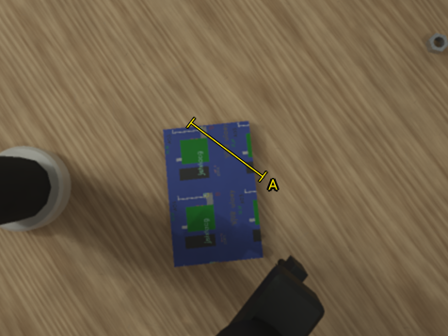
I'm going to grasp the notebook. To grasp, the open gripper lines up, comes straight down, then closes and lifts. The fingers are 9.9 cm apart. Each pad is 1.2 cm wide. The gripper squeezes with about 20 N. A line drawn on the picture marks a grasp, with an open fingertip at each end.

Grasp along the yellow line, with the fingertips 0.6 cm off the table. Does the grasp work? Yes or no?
No
